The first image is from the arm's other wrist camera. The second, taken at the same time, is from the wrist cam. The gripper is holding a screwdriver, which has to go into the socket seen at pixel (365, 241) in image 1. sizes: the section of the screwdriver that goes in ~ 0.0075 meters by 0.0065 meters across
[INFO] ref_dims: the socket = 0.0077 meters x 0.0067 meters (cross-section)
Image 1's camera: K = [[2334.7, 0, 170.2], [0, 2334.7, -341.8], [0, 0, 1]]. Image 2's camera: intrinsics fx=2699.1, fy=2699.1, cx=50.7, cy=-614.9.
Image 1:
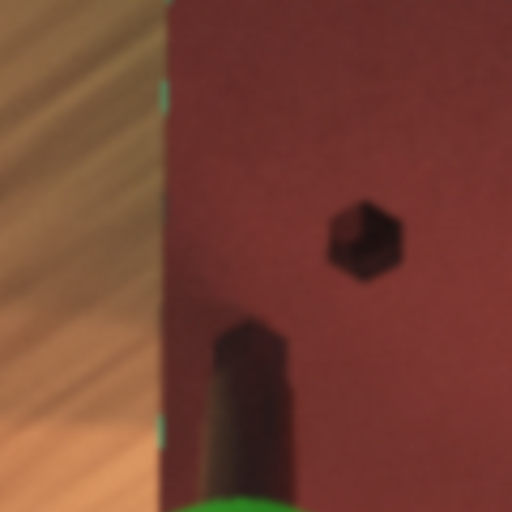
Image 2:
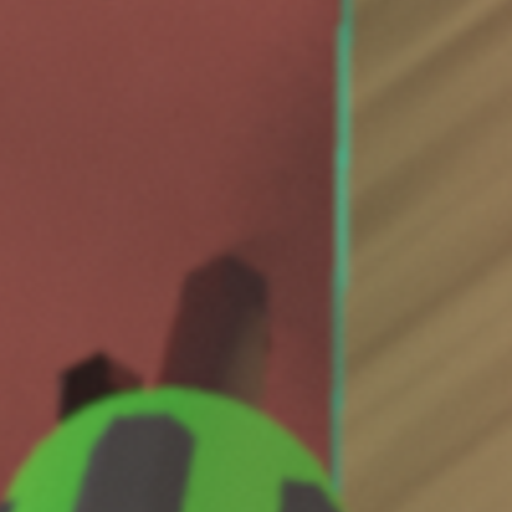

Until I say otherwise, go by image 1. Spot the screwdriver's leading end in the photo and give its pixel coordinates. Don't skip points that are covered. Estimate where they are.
(251, 356)
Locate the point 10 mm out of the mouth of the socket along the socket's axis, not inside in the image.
(365, 272)
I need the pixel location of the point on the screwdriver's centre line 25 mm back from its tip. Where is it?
(247, 475)
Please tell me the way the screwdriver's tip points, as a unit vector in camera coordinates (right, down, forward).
[0.05, -0.07, 1.00]
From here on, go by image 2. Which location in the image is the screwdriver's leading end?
(227, 299)
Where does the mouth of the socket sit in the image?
(99, 398)
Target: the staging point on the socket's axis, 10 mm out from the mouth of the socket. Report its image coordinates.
(90, 451)
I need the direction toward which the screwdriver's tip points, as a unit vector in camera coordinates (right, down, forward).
[0.12, 0.04, 0.99]
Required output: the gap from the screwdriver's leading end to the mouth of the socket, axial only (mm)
4 mm
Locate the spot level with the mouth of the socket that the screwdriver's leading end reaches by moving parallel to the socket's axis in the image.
(227, 282)
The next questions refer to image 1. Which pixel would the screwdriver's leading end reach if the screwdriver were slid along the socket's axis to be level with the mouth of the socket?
(253, 343)
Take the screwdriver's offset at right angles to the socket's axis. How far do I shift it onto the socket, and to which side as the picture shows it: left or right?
9 mm to the right
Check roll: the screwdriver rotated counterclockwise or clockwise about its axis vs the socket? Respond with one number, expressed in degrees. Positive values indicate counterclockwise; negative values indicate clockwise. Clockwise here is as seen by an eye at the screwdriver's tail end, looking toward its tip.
1
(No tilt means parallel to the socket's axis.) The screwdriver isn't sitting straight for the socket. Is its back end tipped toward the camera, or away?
Away
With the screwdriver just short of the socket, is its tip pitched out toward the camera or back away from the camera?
Out toward the camera
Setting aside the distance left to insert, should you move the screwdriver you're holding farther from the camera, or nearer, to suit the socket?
Nearer
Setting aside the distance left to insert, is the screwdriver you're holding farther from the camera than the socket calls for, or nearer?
Farther
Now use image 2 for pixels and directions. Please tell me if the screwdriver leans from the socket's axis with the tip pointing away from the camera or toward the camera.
away
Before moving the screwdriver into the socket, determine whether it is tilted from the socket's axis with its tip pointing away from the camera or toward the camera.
away
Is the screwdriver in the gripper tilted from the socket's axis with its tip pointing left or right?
right
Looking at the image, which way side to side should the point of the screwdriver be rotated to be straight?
Left
